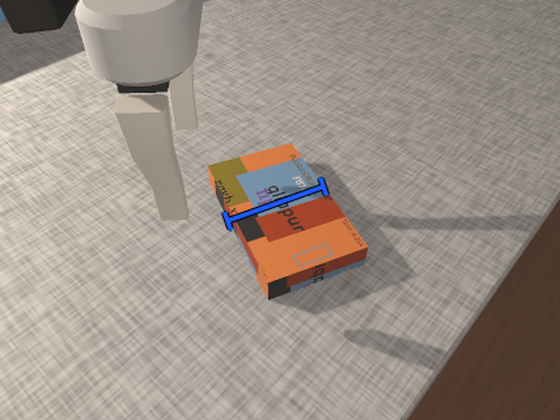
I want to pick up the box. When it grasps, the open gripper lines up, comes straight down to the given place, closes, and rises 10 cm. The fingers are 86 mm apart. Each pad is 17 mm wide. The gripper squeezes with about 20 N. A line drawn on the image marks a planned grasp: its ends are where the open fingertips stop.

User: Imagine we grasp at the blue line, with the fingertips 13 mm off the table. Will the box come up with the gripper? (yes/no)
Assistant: yes
